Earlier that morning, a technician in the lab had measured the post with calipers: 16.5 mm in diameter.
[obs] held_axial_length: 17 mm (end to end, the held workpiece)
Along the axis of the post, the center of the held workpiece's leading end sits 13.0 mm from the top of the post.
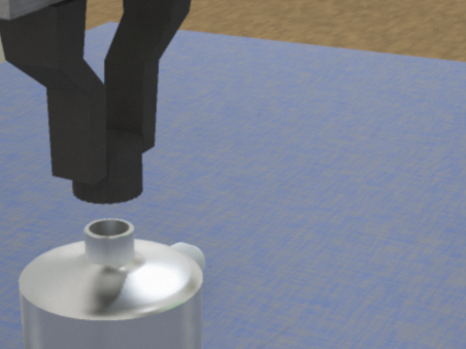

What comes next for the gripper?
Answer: It's lined up and straight, so push it straight on.
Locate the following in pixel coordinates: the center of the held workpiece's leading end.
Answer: (107, 191)
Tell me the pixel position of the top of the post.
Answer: (109, 227)
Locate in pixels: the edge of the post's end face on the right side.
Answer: (134, 226)
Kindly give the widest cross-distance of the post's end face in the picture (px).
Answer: 50
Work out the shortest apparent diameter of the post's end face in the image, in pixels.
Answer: 20
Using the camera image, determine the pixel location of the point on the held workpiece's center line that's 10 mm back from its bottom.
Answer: (106, 161)
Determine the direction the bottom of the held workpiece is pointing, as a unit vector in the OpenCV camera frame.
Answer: [0.02, 0.90, 0.45]
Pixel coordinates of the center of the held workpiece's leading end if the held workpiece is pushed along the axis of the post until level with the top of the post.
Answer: (109, 227)
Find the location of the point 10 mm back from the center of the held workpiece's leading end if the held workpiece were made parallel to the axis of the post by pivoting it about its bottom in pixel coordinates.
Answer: (106, 161)
